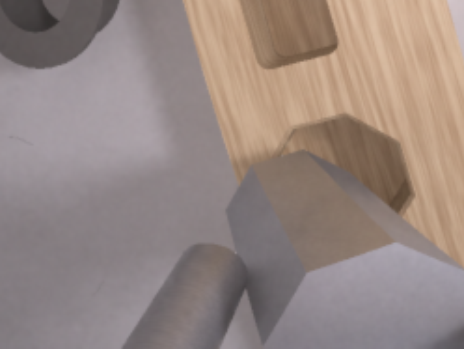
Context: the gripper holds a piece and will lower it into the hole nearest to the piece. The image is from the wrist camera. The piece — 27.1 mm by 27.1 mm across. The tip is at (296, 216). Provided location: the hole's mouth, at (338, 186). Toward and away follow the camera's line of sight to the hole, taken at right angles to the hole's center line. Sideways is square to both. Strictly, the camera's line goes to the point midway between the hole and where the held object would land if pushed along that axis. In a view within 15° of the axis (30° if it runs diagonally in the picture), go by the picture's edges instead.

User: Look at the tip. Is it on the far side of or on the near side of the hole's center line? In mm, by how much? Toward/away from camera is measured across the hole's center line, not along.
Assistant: Far side, 7.2 mm

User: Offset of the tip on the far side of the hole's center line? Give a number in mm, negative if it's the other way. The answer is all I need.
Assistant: 7.2

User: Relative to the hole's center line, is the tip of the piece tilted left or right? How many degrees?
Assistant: Left, 17°

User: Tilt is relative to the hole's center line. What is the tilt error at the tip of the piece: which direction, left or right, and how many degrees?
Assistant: Left, 17°

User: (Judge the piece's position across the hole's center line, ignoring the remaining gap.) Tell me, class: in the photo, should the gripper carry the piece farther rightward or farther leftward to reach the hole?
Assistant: It should carry it farther rightward.

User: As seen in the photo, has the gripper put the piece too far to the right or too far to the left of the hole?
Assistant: It has put it too far to the left.
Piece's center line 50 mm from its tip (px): (358, 314)
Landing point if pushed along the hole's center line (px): (302, 203)

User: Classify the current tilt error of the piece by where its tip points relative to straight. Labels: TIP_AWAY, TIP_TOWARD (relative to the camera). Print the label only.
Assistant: TIP_AWAY

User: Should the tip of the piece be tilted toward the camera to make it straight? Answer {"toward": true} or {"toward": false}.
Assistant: {"toward": true}
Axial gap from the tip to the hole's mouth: 7.6 mm
